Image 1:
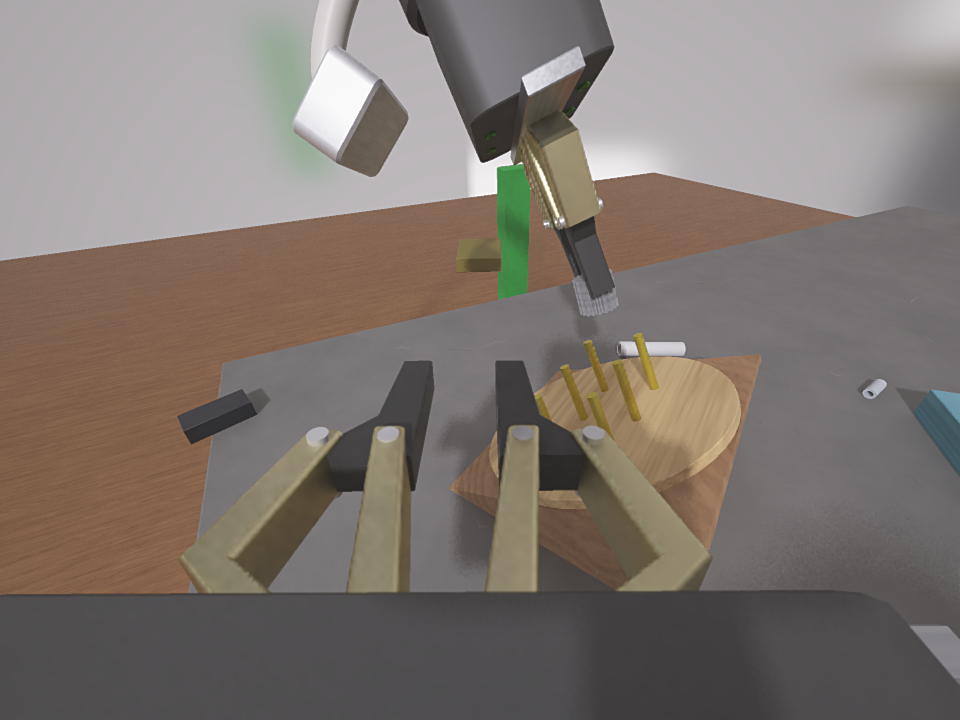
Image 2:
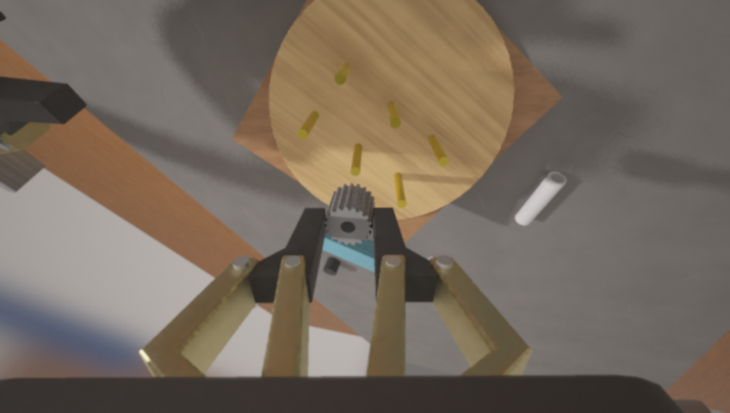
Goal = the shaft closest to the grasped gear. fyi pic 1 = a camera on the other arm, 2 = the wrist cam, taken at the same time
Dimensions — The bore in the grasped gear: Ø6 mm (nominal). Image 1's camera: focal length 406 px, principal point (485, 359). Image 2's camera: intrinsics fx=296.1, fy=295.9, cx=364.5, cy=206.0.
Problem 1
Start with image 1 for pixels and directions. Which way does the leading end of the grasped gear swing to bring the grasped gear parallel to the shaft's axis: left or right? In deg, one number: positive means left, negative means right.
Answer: -5.2
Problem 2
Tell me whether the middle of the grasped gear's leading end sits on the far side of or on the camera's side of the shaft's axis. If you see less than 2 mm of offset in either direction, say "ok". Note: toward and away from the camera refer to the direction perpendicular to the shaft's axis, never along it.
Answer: ok
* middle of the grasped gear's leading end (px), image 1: (599, 308)
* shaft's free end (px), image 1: (617, 361)
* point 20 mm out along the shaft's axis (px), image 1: (605, 327)
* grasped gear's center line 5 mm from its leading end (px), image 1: (597, 299)
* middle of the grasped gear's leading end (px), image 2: (353, 201)
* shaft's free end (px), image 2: (355, 171)
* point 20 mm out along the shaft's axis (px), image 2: (353, 189)
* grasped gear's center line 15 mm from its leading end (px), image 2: (348, 223)
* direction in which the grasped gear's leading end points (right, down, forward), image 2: [0.09, -0.59, 0.80]
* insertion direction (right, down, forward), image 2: [0.02, -0.53, 0.85]
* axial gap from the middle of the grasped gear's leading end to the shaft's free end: 30.7 mm
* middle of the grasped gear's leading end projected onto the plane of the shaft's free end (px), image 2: (356, 172)
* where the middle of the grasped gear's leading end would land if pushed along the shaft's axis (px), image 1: (617, 361)
